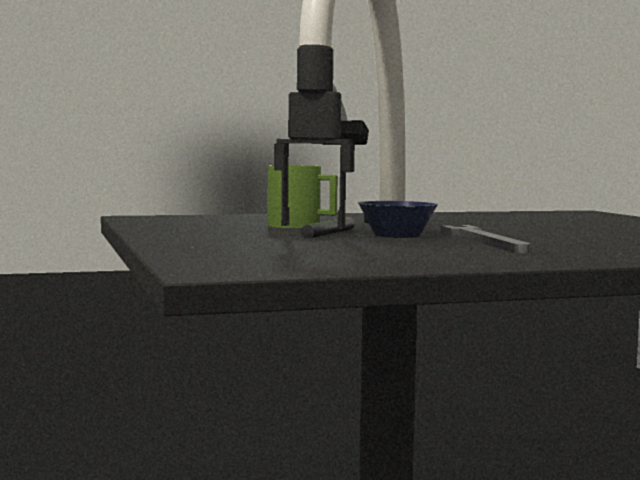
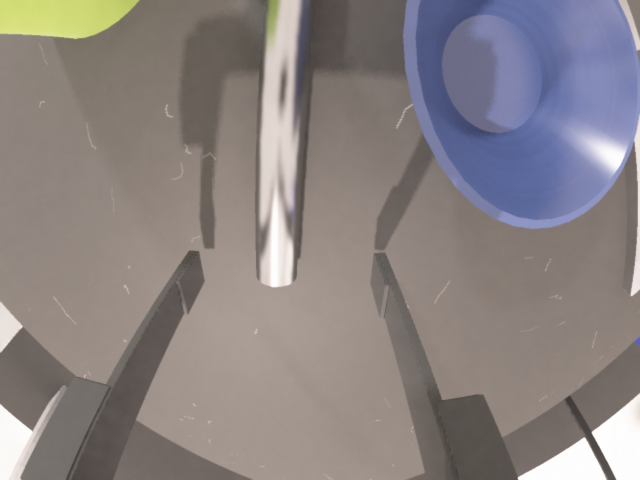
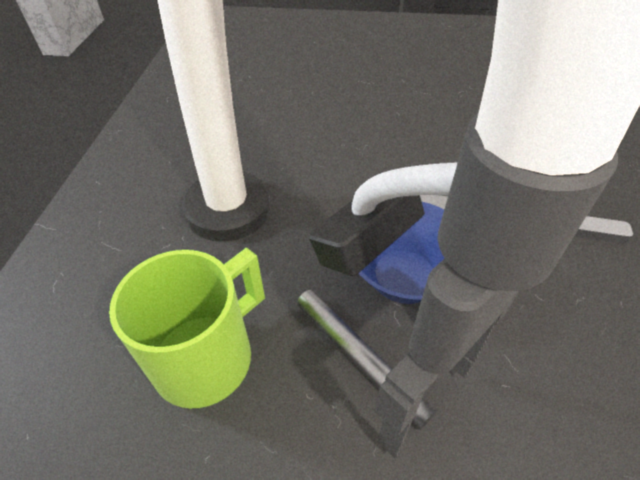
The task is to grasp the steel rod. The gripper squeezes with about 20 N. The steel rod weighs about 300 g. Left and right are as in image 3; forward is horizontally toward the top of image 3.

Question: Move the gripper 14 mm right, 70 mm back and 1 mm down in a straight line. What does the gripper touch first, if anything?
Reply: Nothing
